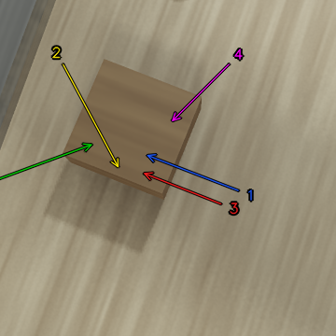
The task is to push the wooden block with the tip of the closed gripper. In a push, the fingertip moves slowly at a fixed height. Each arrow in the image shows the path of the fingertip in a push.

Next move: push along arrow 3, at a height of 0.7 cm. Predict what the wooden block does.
It slides, and turns clockwise by about 20° (seen from above).

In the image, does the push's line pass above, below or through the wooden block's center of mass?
Below it

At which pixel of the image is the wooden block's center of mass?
(134, 130)

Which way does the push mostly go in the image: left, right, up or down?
left

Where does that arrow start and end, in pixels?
From (221, 204) to (144, 173)
